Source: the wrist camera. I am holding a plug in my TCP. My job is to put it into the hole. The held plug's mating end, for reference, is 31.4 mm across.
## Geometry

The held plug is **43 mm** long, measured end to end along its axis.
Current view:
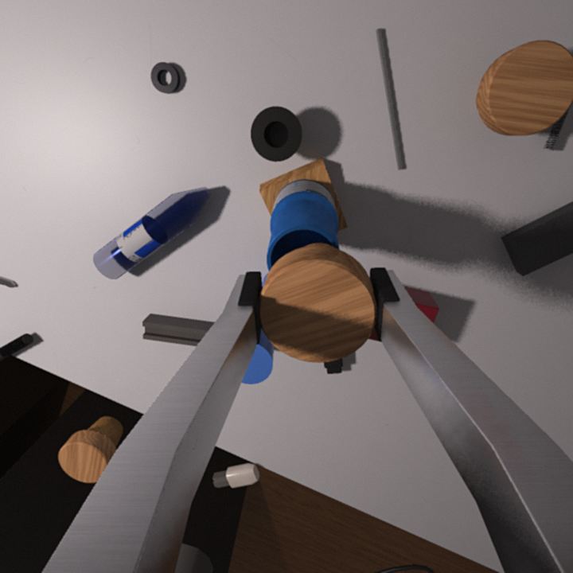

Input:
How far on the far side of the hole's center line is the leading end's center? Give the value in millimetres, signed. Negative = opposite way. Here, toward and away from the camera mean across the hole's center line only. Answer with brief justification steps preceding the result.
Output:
Leading end at [318, 268], hole at [303, 260]
Gap along the axis ≈ 8.0 mm
Pushed straight in, it lands at [318, 261]
Its miss has a component of 1.2 px away from the camera
Scale that way ≈ 1.89 px/mm
Offset = 1.2 / 1.89 = 0.6 mm
=> 0.6
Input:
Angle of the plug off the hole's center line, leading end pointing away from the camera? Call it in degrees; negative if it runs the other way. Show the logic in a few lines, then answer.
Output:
Leading end at [318, 268]
30 mm back along its center line: [317, 298]
If it were straight, that would be at [320, 300]
The difference has a component of 1.6 px towards the camera
At about 2.18 px/mm, that's 1.6 / 2.18 = 0.7 mm
Its rear end leans asin(0.7 / 30) = 1° that way, so its leading end points away from the camera
=> 1
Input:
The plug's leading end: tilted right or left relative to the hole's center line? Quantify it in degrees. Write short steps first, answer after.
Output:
Leading end at [318, 268]
30 mm back along its center line: [317, 298]
If it were straight, that would be at [320, 300]
The difference has a component of 3.6 px left
At about 2.52 px/mm, that's 3.6 / 2.52 = 1.4 mm
Its rear end leans asin(1.4 / 30) = 3° that way, so its leading end points right
=> 3° right
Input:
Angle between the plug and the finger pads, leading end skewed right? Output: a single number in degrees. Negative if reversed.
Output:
4
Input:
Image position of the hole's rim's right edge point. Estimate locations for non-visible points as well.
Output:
[336, 259]
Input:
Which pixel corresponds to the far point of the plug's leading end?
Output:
[319, 292]
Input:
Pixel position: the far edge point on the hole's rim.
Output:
[304, 289]
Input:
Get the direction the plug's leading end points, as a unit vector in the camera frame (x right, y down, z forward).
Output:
[0.09, -0.44, 0.89]
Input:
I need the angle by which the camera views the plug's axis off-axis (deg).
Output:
24
